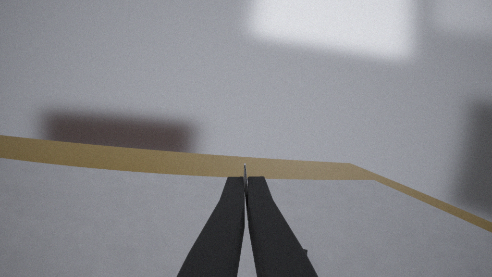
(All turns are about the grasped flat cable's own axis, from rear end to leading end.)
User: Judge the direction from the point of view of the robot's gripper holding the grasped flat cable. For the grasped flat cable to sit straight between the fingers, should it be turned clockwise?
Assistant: yes

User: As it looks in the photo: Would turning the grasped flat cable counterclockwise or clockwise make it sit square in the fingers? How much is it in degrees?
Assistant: 5° clockwise
